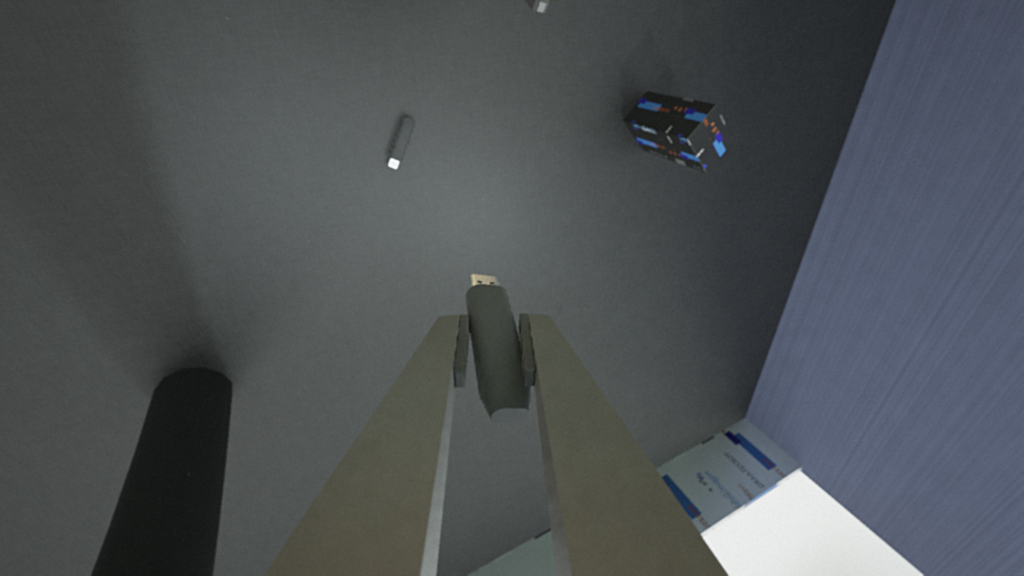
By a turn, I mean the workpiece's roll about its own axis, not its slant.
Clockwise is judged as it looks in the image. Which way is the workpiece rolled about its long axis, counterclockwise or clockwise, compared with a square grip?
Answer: clockwise
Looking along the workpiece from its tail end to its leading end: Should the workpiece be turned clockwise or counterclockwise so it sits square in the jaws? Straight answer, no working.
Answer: counterclockwise
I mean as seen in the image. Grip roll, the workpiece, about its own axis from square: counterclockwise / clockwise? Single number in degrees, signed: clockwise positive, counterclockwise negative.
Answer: 16
